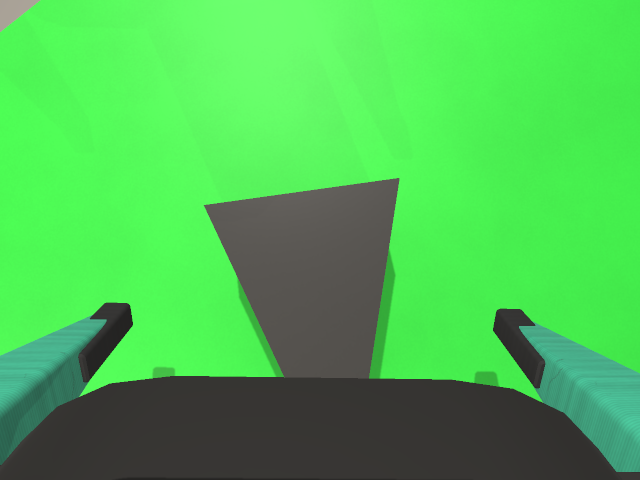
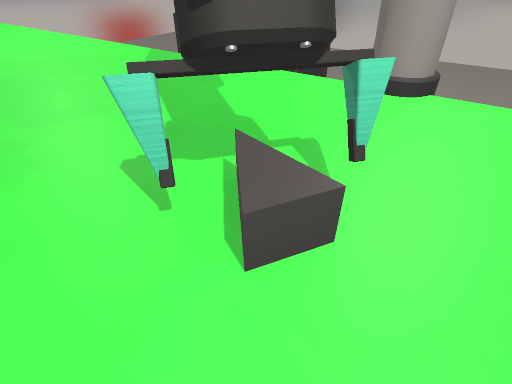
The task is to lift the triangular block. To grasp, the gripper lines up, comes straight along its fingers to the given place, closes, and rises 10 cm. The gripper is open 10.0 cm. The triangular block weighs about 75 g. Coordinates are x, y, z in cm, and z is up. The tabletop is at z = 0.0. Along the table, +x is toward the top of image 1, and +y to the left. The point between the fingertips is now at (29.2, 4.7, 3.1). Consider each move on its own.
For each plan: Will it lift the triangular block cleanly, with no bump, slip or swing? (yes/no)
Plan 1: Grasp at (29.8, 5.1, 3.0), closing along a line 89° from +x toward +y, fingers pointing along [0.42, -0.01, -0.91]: yes
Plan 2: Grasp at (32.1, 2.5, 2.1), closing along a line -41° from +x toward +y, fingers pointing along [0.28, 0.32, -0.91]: no
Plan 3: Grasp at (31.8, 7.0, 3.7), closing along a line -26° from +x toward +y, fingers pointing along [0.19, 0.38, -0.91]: no
